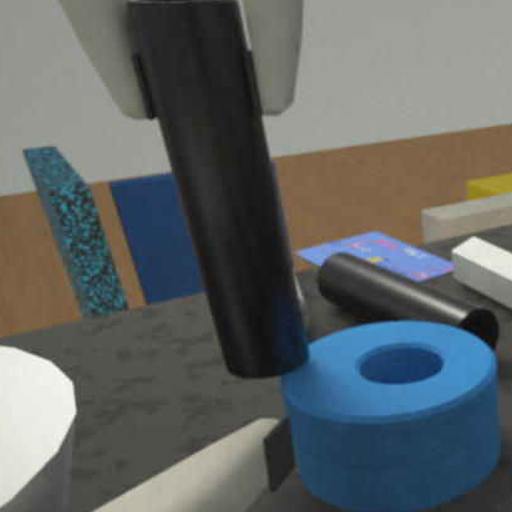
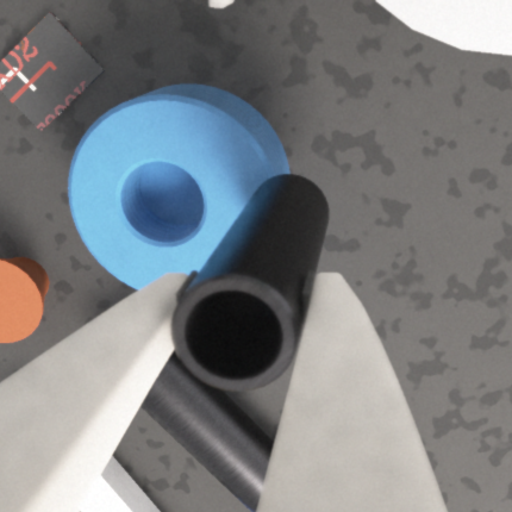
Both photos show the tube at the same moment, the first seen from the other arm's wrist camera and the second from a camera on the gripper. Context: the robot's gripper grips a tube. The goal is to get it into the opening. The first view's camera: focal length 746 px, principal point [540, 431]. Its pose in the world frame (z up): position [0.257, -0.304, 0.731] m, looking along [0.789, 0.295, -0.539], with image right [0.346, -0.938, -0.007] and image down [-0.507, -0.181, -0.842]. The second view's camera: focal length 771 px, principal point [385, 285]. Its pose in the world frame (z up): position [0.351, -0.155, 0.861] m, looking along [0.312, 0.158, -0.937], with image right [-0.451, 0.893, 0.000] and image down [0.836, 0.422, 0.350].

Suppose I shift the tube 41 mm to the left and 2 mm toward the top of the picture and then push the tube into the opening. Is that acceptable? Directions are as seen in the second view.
Yes. It's already straight, so go ahead.
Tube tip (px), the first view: [268, 359]
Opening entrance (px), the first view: [401, 362]
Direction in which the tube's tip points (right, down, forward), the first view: [0.01, 0.83, 0.55]
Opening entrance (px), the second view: [161, 203]
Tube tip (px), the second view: [289, 213]
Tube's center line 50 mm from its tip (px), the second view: [267, 262]
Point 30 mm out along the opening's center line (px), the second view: [132, 230]
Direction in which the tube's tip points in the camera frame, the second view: [0.00, -0.34, 0.94]
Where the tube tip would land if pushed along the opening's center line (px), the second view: [290, 211]
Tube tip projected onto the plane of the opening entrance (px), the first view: [269, 366]
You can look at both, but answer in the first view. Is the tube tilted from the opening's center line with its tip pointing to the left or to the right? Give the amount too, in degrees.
Right, 0.4°
